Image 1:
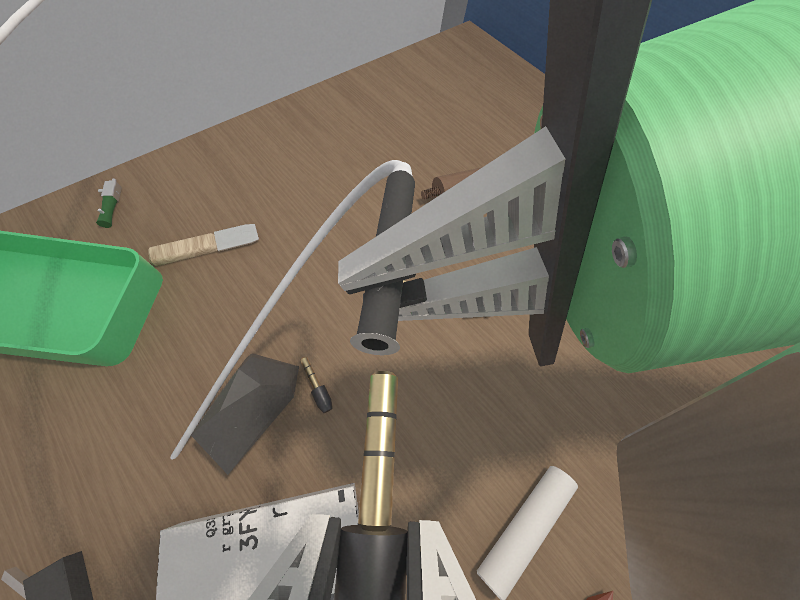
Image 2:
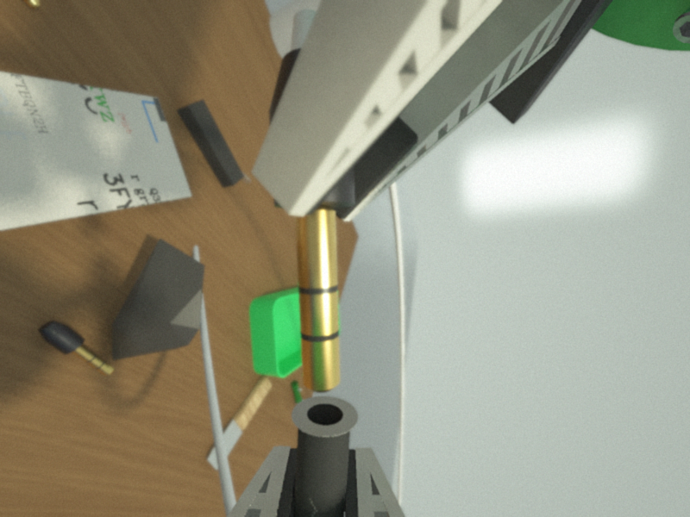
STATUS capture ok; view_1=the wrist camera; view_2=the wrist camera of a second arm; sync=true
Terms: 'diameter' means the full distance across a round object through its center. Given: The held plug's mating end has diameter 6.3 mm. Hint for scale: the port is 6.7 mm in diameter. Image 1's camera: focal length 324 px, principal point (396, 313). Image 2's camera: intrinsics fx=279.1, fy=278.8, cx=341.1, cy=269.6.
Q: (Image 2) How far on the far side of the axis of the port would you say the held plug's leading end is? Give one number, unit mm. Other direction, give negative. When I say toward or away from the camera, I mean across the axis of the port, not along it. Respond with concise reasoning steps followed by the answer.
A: Image 2: tip at (321, 385), port at (325, 414)
Image 1: tip at (384, 373), port at (374, 344)
Let g be the gap along the axis, d the offset away from image 2's camera, and s the offset to the right in image 2
s ≈ -0.9 mm
In image 2 it looks 4.3 mm out along the axis: 0.84 g + 0.54 d = 4.3
In image 1 it looks 3.2 mm across the axis (right is positive): -0.89 d - 0.45 s = 3.2
Solving: g = 7.1 mm, d = -3.1 mm
Answer: -3.1
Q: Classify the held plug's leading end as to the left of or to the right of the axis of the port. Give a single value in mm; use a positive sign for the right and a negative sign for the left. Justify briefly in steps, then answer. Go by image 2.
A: Tip at (321, 385), port at (325, 414)
Gap along the axis ≈ 7.1 mm
Pushed straight in, it lands at (319, 424)
Its miss has a component of 4.9 px to the left
Scale that way ≈ 5.62 px/mm
Offset = 4.9 / 5.62 = 0.9 mm
Answer: -0.9
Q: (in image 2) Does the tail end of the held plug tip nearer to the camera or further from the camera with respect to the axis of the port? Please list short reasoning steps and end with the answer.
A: Tip at (321, 385)
20 mm back along its center line: (317, 269)
If it were straight, that would be at (328, 268)
The difference has a component of 0.4 px nearer to the camera
At about 0.59 px/mm, that's 0.4 / 0.59 = 0.7 mm
Its tail end leans asin(0.7 / 20) = 2° that way, so its tip points further from the camera
Answer: Nearer
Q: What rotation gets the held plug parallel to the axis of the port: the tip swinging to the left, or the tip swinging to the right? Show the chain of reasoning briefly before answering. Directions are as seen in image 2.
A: Tip at (321, 385)
20 mm back along its center line: (317, 269)
If it were straight, that would be at (328, 268)
The difference has a component of 11.1 px to the left
At about 6.17 px/mm, that's 11.1 / 6.17 = 1.8 mm
Its tail end leans asin(1.8 / 20) = 5° that way, so its tip points to the right
Answer: Left
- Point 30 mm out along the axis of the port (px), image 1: (352, 483)
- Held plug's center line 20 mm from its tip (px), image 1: (378, 470)
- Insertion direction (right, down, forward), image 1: [0.11, -0.85, 0.51]
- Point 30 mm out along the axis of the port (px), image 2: (334, 251)
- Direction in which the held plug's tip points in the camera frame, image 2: [0.03, 0.99, 0.13]
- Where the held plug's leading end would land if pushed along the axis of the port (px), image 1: (388, 345)
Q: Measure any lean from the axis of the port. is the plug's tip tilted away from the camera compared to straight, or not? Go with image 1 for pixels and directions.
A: no
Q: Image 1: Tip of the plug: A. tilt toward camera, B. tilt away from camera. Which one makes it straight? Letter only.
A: B
